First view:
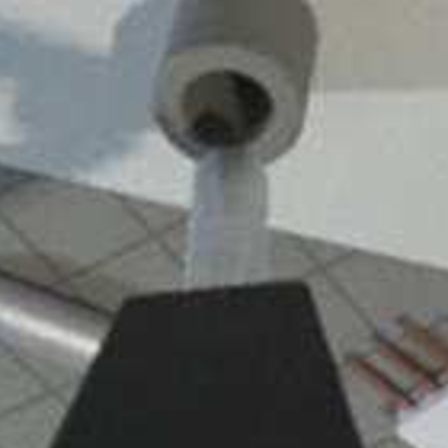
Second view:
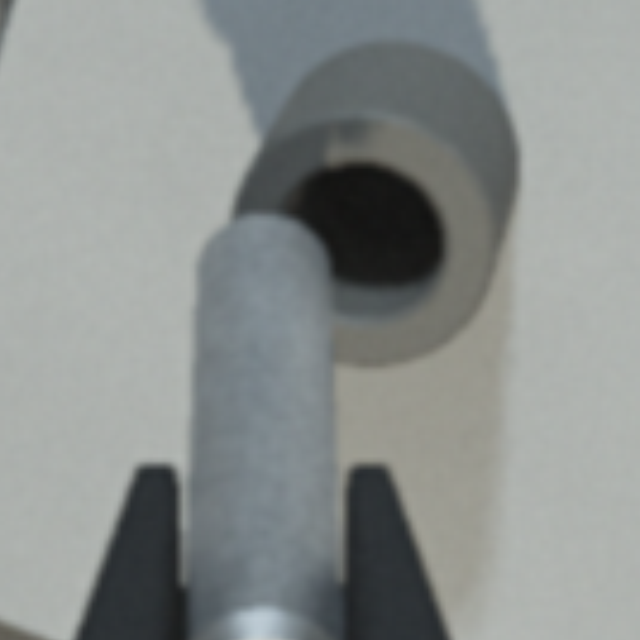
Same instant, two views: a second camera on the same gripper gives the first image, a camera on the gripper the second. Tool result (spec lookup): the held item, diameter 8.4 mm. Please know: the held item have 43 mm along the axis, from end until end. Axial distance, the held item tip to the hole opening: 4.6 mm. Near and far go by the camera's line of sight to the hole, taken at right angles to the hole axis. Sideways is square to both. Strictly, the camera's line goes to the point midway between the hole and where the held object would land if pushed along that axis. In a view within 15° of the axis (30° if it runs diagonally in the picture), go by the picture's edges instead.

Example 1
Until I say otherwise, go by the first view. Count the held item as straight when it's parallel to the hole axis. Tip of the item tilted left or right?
Left

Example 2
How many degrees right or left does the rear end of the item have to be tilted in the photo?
4° left.

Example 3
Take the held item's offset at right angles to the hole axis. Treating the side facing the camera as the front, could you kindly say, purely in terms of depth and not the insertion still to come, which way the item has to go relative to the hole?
Toward the front

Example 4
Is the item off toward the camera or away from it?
away

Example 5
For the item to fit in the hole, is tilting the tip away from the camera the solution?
No

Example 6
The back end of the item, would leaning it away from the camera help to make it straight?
Yes
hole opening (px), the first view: [227, 111]
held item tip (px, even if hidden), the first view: [230, 176]
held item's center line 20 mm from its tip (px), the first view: [226, 264]
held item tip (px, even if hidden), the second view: [263, 266]
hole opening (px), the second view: [361, 243]
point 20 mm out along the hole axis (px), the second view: [309, 365]
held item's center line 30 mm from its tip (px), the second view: [262, 540]
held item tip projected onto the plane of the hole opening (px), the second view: [276, 240]
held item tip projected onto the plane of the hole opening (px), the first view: [236, 151]

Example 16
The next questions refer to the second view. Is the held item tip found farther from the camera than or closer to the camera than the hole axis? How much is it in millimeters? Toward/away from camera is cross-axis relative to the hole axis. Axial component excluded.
farther, 2.4 mm

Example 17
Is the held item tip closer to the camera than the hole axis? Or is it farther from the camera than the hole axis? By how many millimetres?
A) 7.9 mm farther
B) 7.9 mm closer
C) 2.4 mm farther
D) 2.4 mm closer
C
